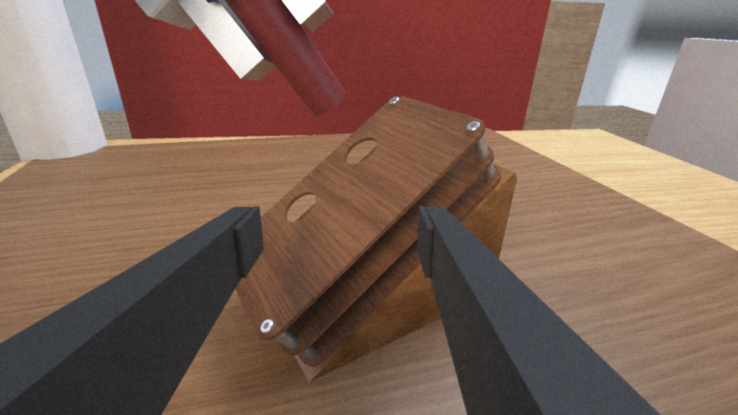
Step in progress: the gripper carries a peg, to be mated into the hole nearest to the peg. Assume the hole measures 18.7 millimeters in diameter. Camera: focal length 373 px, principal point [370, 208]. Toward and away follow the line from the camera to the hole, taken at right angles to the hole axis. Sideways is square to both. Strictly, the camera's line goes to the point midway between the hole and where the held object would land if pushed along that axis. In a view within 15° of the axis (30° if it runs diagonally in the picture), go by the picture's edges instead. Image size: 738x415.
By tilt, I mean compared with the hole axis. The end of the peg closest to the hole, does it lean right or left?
It leans right.

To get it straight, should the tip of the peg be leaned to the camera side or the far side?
Lean it 5° to the far side.

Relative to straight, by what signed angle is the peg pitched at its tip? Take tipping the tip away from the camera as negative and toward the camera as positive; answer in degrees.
+5°

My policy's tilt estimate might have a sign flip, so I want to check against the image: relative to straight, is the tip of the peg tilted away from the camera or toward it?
The tip is tilted toward the camera.
